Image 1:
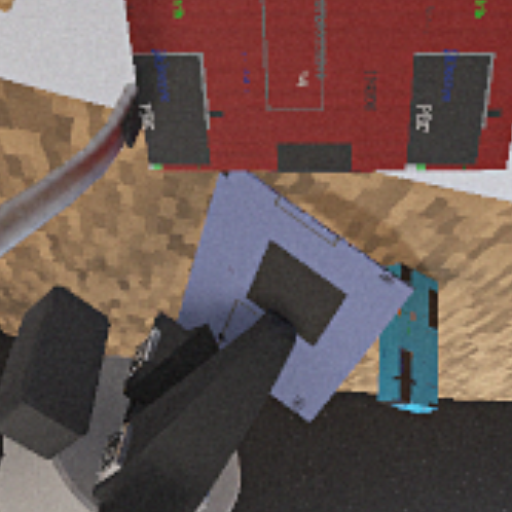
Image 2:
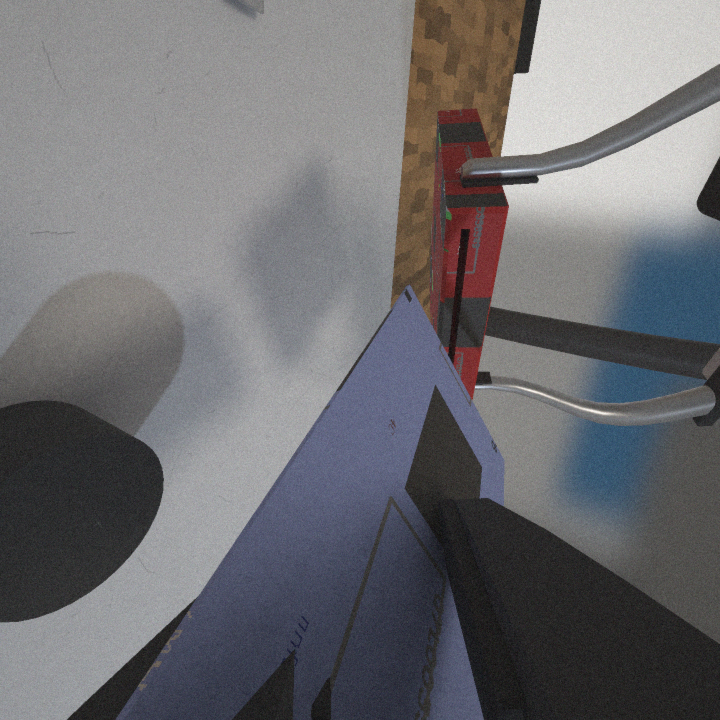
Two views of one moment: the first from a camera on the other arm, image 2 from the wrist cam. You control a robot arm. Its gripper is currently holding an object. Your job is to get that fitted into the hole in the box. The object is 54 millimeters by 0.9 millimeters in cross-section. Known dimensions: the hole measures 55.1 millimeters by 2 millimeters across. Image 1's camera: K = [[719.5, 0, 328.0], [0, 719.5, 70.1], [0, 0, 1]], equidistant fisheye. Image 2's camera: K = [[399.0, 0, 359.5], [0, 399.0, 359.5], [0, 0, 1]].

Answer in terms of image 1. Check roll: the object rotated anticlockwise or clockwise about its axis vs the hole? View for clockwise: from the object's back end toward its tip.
anticlockwise
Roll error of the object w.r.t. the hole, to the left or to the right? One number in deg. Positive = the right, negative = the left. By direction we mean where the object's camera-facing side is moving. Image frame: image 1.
-31
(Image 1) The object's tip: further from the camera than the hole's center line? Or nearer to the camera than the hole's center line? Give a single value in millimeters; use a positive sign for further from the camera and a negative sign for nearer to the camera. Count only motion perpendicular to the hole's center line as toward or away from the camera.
0.1
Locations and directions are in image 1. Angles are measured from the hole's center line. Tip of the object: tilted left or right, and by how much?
Right by 17°
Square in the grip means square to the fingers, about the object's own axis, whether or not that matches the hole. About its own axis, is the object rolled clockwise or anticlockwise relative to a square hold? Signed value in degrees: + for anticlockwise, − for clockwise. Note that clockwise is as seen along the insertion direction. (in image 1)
26
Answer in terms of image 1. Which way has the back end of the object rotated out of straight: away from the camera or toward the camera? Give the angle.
Away from the camera, 12°
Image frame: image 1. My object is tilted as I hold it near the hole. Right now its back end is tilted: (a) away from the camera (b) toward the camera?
a
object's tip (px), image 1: [317, 221]
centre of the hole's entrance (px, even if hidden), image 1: [308, 149]
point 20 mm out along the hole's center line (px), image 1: [309, 219]
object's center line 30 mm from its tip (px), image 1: [285, 286]
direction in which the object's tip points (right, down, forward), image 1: [0.29, -0.72, -0.63]
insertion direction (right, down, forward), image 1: [0.00, -0.87, -0.49]
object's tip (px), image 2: [459, 379]
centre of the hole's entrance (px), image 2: [455, 319]
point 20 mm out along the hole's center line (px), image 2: [460, 372]
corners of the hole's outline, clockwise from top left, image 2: [461, 230], [469, 230], [451, 382], [445, 382]
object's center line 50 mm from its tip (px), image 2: [423, 554]
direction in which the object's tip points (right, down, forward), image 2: [0.31, -0.47, 0.83]
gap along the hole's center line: 20.6 mm
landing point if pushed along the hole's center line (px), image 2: [454, 324]
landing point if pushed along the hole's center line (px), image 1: [316, 148]
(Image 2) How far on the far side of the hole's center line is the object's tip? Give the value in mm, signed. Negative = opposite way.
1.7
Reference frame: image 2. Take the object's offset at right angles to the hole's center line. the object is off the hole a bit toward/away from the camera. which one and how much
away, 1.7 mm
